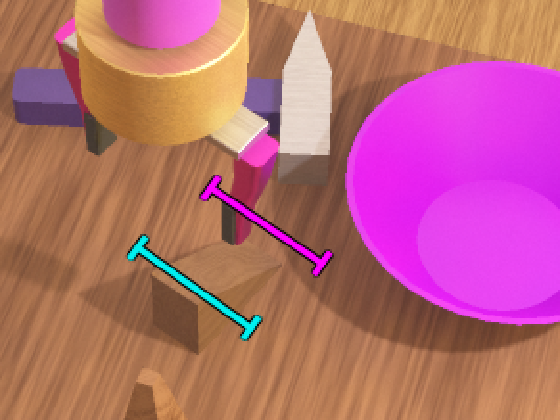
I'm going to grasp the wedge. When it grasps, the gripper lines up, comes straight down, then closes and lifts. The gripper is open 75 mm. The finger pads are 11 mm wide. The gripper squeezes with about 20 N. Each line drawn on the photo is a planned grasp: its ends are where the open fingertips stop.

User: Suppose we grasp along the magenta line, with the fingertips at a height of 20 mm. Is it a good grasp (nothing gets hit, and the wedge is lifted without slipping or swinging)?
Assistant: No
